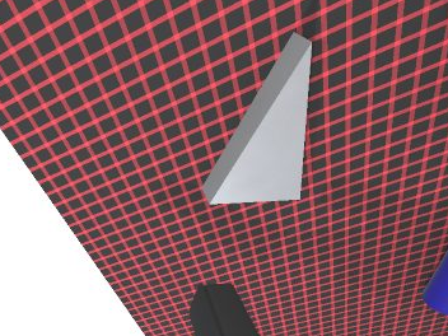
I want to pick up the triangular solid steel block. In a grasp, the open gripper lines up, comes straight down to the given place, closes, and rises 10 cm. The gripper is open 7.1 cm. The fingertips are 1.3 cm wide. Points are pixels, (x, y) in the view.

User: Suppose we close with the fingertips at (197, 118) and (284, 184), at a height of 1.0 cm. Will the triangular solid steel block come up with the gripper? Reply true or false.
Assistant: false
